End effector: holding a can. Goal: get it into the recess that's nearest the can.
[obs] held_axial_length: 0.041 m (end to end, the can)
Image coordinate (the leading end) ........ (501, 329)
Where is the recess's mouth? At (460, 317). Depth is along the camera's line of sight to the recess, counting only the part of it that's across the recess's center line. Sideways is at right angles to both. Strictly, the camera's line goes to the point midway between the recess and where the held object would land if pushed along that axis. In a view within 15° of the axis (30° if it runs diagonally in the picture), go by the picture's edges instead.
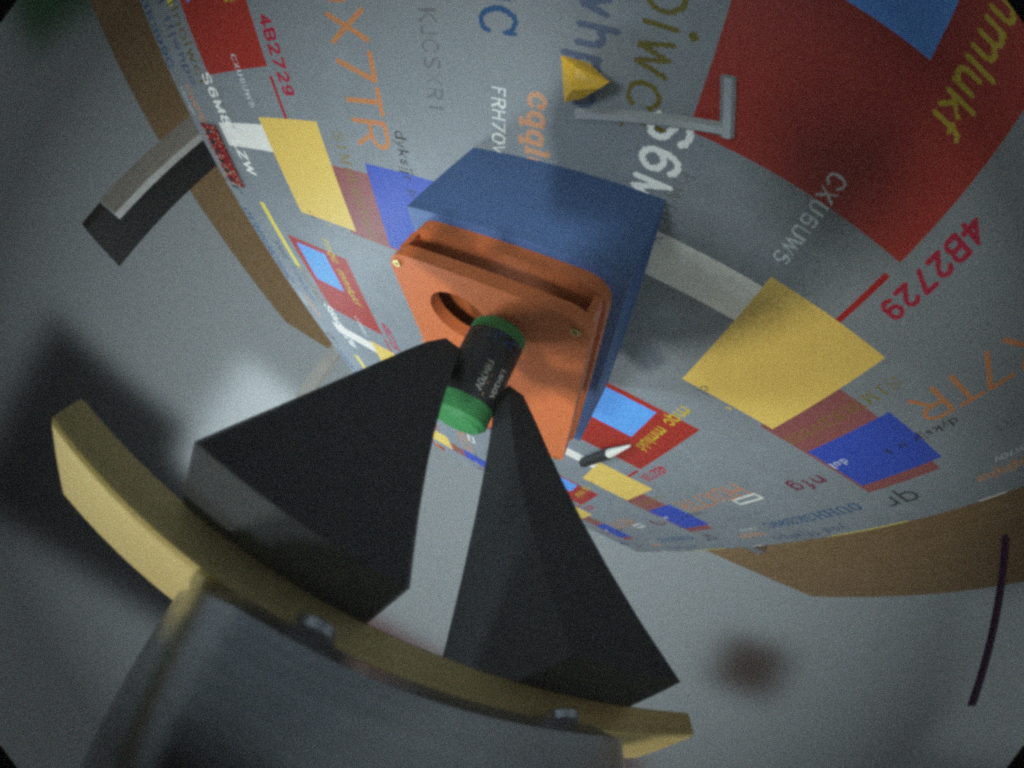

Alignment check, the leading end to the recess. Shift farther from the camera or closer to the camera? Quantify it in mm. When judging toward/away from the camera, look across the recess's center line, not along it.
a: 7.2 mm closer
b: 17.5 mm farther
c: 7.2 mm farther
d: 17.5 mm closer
b
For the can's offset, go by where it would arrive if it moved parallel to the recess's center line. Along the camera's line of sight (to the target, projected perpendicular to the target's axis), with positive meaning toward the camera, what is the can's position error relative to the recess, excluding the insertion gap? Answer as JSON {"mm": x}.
{"mm": 17.5}
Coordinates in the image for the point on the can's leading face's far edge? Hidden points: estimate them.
(494, 338)
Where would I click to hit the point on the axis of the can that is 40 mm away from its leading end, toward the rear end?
(455, 421)
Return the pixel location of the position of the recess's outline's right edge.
(490, 338)
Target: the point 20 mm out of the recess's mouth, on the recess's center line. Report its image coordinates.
(434, 353)
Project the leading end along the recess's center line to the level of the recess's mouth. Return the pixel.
(504, 324)
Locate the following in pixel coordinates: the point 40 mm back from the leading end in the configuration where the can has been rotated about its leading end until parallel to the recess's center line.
(444, 415)
